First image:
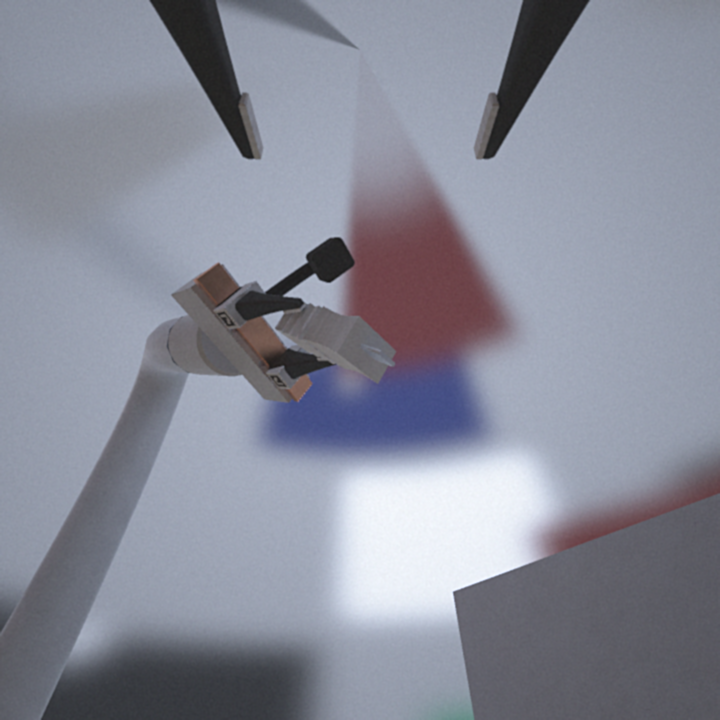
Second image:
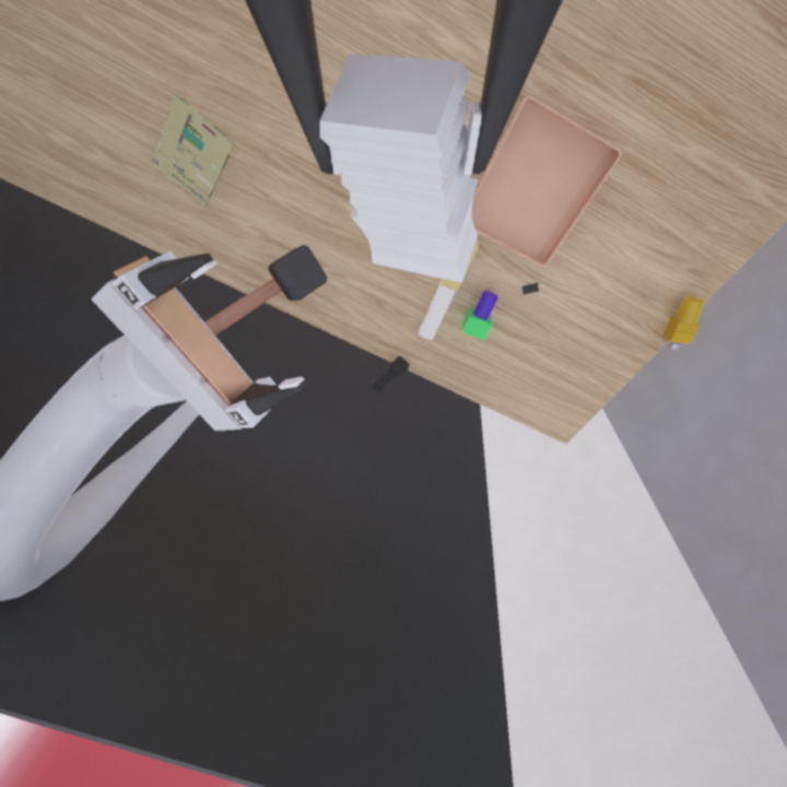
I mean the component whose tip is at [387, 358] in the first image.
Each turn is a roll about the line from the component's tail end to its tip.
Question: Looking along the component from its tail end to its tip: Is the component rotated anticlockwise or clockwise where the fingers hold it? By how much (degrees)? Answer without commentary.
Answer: clockwise, 19.0°
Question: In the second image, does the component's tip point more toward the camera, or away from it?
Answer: away
